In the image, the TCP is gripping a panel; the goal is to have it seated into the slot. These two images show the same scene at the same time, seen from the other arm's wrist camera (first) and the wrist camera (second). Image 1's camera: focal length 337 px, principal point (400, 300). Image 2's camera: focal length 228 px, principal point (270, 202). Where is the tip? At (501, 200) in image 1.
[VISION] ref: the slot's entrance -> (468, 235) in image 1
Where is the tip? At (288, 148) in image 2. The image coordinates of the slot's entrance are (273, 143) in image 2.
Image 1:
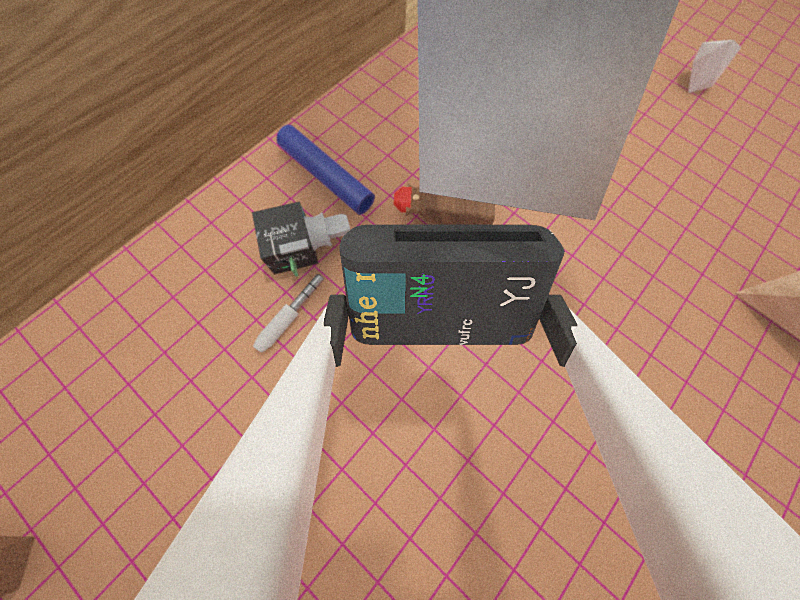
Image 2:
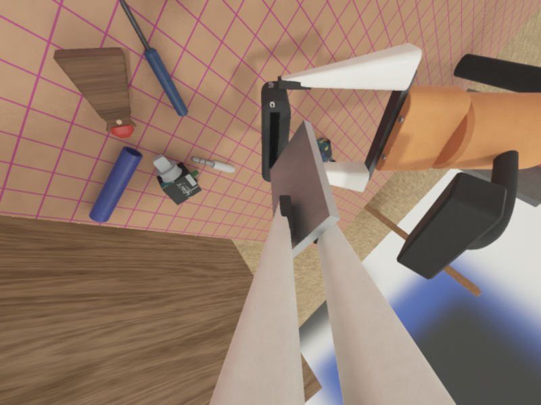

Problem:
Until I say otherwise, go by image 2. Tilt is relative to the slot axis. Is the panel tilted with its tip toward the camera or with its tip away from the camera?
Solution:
It's tilted 2.9° with its tip toward the camera.
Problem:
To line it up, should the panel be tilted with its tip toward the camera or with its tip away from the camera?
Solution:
Tilt it 2.9° with its tip away from the camera.
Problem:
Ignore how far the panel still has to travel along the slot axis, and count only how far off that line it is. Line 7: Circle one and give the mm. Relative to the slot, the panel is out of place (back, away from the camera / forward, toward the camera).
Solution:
Forward, toward the camera, 3.8 mm
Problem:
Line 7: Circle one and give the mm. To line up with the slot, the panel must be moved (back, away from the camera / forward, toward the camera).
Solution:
Back, away from the camera, 3.8 mm
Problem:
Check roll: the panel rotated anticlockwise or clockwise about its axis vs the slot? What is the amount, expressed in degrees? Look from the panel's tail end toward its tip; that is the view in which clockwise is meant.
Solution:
Clockwise, 25.8°
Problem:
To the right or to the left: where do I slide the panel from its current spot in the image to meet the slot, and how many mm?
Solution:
To the left, 9.7 mm
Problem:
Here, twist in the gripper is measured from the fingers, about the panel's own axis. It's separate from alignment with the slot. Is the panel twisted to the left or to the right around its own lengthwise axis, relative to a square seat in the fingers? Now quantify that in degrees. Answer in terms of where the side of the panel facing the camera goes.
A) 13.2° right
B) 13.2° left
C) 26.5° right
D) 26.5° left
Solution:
C
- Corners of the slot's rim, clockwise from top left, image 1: (395, 229), (538, 229), (544, 240), (395, 240)
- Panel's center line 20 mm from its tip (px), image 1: (515, 116)
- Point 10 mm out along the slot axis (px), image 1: (473, 205)
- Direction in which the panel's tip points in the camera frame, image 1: [0.05, 0.74, 0.68]
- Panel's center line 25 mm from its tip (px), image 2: (292, 173)
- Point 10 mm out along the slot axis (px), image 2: (274, 150)
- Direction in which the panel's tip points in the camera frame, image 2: [-0.04, -0.75, 0.66]
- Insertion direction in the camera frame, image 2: [-0.03, -0.72, 0.69]
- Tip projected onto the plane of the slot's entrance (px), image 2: (286, 136)
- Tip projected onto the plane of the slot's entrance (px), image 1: (491, 251)
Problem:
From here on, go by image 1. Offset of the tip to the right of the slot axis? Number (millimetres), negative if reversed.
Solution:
7.4
